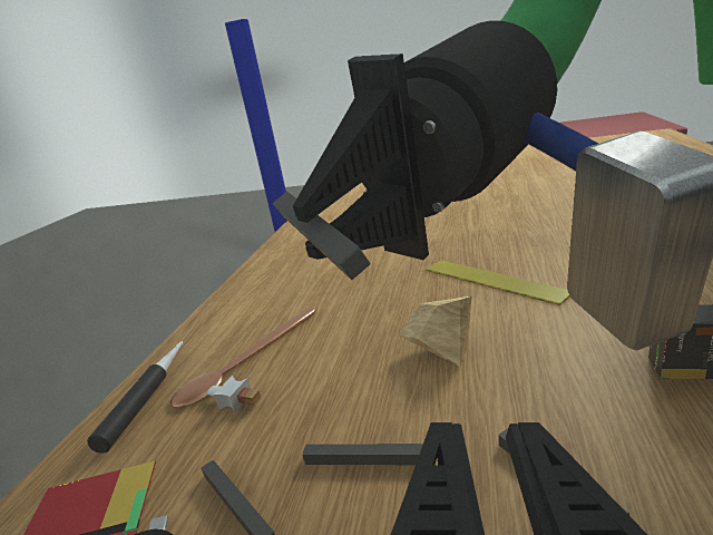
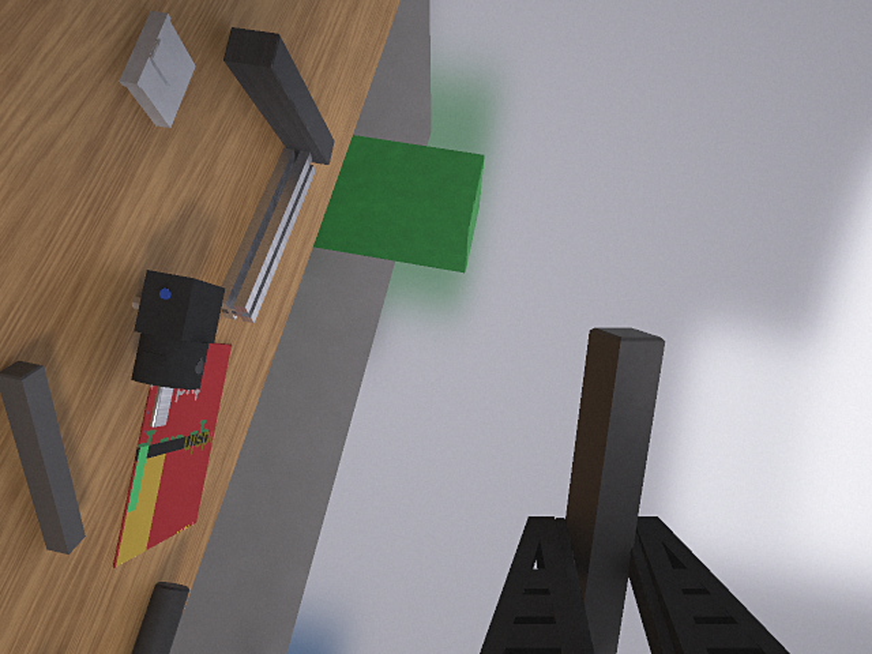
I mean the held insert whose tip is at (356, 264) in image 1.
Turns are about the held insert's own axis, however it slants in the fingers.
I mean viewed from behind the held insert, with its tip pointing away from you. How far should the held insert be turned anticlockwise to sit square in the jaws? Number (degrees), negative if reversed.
18
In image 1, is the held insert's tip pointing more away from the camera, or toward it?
toward
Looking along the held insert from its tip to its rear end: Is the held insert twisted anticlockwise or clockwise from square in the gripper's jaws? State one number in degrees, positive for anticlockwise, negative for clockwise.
18
